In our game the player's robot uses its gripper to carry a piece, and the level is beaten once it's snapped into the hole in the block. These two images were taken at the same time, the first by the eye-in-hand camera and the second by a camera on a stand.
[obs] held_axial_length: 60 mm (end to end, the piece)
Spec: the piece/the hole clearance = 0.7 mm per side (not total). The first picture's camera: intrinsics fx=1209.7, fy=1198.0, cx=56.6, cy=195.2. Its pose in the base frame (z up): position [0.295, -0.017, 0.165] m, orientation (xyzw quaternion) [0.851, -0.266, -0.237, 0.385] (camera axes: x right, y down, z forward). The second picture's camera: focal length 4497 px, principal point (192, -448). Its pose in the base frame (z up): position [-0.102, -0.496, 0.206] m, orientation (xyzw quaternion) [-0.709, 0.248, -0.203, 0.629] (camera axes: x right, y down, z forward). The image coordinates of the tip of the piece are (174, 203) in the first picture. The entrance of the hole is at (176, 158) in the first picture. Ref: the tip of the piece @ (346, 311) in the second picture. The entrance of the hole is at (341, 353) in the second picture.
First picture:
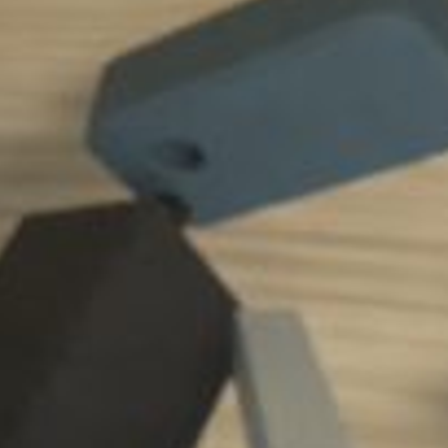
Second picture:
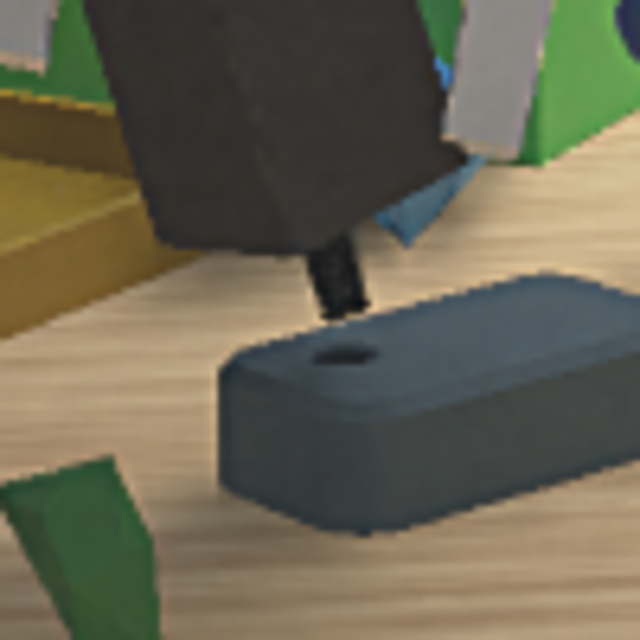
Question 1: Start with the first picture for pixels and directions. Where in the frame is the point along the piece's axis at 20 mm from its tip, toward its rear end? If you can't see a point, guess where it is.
(114, 309)

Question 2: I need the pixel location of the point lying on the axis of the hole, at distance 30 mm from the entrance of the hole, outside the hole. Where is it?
(144, 332)

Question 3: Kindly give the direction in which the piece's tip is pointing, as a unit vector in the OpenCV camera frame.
[0.46, -0.72, 0.52]

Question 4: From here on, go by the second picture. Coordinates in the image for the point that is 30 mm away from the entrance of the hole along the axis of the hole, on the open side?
(335, 91)

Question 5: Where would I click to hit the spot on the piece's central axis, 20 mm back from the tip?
(293, 143)

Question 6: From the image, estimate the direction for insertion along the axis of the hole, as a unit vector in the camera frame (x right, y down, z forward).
[0.03, 0.99, 0.13]

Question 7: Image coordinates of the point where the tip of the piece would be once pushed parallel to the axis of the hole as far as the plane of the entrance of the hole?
(347, 363)

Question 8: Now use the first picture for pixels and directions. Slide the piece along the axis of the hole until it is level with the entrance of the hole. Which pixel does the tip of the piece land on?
(179, 173)

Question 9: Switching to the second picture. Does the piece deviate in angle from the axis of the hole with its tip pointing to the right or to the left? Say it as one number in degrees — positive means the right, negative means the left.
16

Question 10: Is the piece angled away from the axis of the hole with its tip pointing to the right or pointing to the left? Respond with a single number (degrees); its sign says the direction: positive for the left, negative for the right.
-16

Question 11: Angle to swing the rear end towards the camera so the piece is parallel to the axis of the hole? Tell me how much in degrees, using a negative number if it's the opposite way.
-1

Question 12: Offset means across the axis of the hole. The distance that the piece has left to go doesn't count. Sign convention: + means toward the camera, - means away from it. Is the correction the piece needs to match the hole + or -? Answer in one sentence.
The correction is -.

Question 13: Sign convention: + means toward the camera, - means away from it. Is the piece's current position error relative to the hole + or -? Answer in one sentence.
The error is +.
